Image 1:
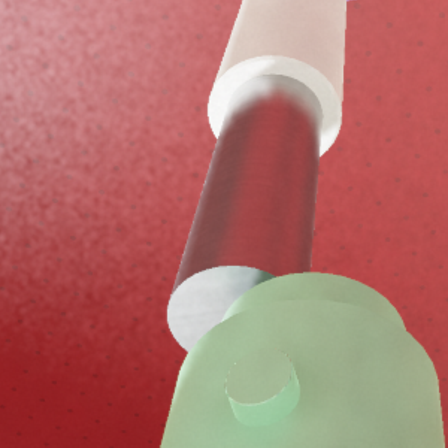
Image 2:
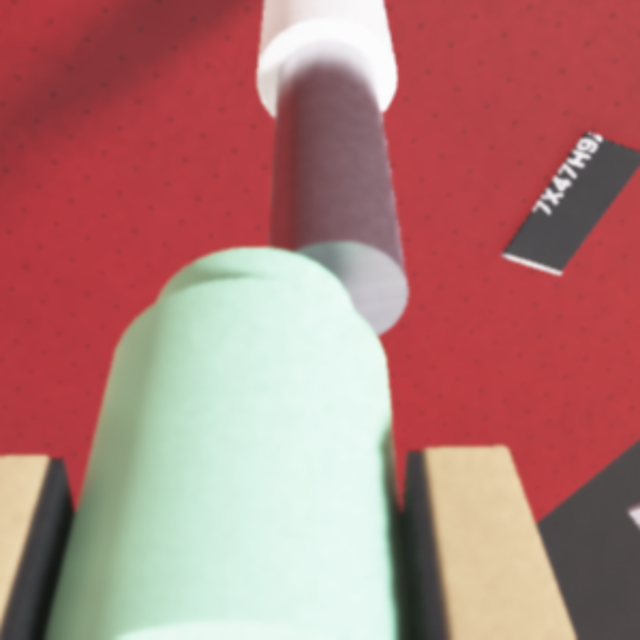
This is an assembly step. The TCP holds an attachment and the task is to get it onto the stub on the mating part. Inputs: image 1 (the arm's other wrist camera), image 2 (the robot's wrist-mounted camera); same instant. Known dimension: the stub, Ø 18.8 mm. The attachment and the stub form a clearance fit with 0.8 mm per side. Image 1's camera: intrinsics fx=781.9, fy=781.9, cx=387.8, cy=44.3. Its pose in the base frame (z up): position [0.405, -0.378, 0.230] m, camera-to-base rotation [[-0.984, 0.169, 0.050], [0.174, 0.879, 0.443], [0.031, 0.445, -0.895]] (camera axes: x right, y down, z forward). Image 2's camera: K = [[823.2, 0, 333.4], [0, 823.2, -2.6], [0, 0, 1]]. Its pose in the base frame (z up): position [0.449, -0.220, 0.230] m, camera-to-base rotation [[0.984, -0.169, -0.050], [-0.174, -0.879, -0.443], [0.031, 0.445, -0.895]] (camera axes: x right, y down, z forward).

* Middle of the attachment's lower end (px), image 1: (313, 343)
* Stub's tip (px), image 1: (237, 319)
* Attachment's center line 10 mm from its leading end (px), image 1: (308, 408)
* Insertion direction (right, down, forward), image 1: [-0.03, -0.44, 0.90]
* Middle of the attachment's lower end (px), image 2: (254, 320)
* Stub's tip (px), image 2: (336, 296)
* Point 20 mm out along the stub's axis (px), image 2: (342, 437)
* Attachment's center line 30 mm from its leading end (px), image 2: (236, 578)
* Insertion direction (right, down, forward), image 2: [-0.03, -0.44, 0.90]
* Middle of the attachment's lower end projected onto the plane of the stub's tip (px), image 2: (255, 295)
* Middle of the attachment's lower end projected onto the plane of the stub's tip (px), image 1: (314, 319)
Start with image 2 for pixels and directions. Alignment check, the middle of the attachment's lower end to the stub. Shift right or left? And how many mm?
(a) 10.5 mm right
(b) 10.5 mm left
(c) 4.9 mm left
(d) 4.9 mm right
a
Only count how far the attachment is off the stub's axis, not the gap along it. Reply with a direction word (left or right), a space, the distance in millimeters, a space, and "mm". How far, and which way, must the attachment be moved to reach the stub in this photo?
right 10.5 mm
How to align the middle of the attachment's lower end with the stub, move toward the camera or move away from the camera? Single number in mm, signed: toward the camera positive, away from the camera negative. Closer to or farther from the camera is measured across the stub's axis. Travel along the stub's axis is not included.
-0.2
